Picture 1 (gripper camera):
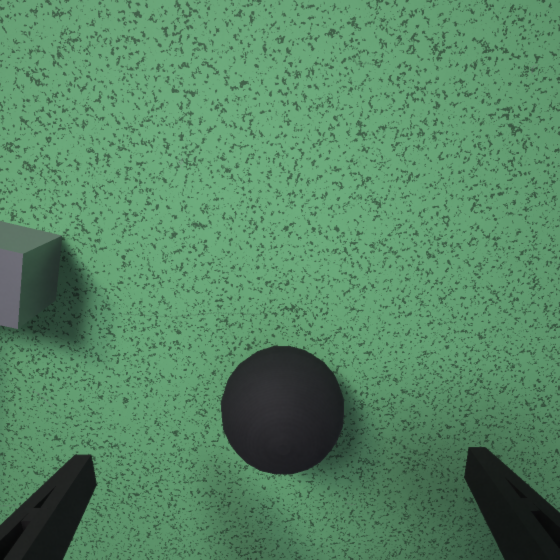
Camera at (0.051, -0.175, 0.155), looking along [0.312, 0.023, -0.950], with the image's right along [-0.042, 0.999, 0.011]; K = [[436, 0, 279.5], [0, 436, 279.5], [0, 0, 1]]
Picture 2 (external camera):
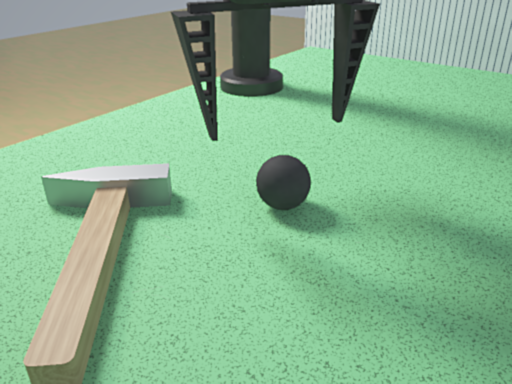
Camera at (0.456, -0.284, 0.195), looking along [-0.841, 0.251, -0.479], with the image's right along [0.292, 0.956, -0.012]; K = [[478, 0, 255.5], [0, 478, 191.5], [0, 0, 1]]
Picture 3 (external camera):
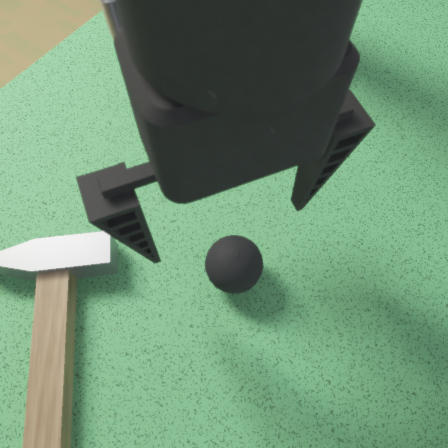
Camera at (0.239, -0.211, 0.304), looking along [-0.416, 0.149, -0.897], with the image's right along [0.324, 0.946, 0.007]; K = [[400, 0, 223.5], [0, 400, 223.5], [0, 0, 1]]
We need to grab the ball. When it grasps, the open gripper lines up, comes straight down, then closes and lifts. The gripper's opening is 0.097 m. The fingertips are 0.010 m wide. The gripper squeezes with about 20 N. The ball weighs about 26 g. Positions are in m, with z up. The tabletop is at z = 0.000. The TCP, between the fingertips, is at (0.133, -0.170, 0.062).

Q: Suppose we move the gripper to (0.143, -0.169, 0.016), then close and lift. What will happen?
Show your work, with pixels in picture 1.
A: Open fingertips: (149, 402) and (412, 397)
Their height above the table: 0.016 m
Way in: clear.
The fingers overlap it by 0.028 m from their tips.
Width at the pads: 0.043 m
Once gripped, the pads press on it head-on.
Weight: about 26 g
Center of mass: (282, 407), 0.001 m horizontally from the middle of where it's gripped
The pads can hold that.
Answer: It's held firmly, and lifts cleanly.
